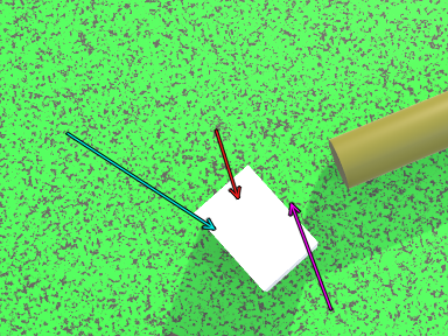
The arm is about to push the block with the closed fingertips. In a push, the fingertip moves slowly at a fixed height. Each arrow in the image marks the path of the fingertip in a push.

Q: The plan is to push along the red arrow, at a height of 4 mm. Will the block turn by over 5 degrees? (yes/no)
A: no
